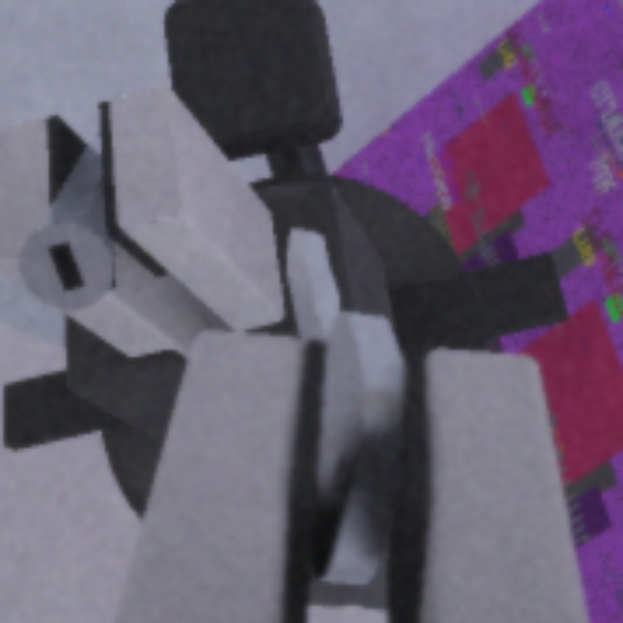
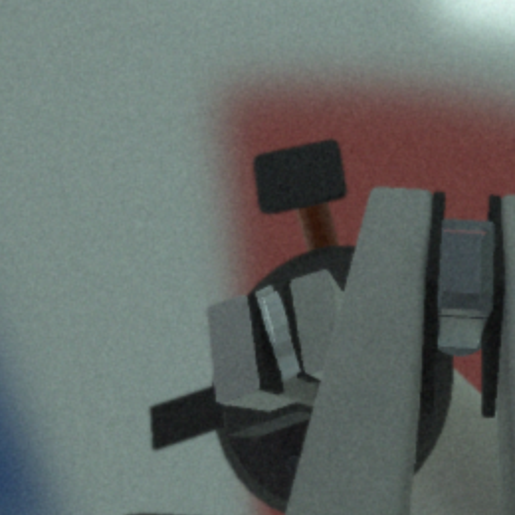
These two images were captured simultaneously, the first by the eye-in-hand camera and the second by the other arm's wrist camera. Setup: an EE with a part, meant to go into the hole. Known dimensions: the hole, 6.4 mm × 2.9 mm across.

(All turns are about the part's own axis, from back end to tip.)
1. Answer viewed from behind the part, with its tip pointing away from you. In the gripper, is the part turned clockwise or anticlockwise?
clockwise

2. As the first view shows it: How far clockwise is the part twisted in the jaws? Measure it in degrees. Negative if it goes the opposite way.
9

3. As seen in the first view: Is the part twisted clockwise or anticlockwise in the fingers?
clockwise
